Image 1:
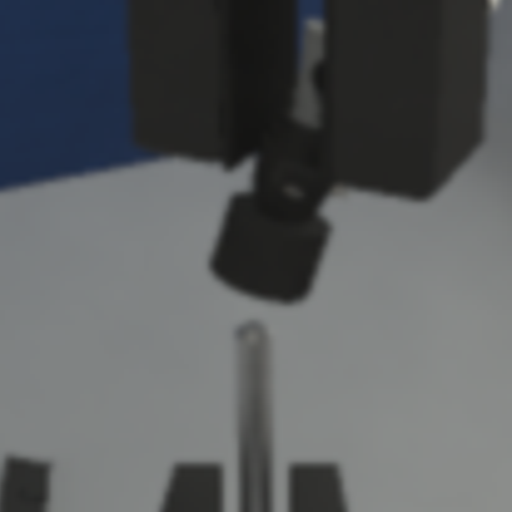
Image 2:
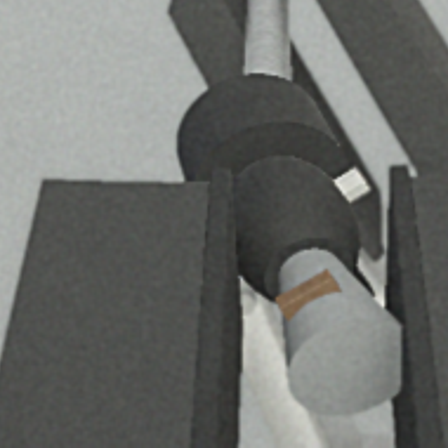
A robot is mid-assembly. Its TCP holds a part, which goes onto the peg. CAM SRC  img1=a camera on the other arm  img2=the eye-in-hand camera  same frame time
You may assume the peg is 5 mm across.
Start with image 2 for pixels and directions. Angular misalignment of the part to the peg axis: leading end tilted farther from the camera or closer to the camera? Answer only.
Farther
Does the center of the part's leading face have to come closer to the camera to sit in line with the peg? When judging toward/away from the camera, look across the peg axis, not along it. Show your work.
Image 2: leading end at [249, 137], peg at [266, 140]
Image 1: leading end at [258, 280], peg at [253, 326]
Let g be the gap along the axis, d the offset away from image 2's camera, and s the offset to the right in image 2
s ≈ -1.7 mm
In image 2 it looks -0.2 mm out along the axis: 0.67 g + 0.74 d + 0.01 s = -0.2
In image 1 it looks 6.3 mm out along the axis: 0.87 g - 0.42 d - 0.25 s = 6.3
Solving: g = 4.6 mm, d = -4.4 mm
=> No
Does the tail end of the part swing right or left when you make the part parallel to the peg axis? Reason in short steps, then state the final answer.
Leading end at [249, 137]
30 mm back along its center line: [330, 320]
If it were straight, that would be at [240, 384]
The difference has a component of 87.4 px right
At about 13.3 px/mm, that's 87.4 / 13.3 = 6.6 mm
Its tail end leans asin(6.6 / 30) = 13° that way, so its leading end points left
=> Left
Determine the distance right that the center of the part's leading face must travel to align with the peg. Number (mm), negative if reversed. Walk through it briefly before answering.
Leading end at [249, 137], peg at [266, 140]
Gap along the axis ≈ 4.6 mm
Pushed straight on, it lands at [250, 107]
Its miss has a component of 16.7 px left
Scale that way ≈ 10.01 px/mm
Offset = 16.7 / 10.01 = 1.7 mm
=> 1.7
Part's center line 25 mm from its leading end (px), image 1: [314, 111]
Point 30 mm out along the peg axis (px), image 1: [250, 118]
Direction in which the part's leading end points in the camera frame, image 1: [-0.30, 0.91, 0.30]
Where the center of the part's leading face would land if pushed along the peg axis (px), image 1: [259, 309]
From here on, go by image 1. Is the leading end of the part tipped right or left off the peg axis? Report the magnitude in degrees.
Left, 18°
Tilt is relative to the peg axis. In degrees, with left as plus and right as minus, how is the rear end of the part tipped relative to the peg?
-18°
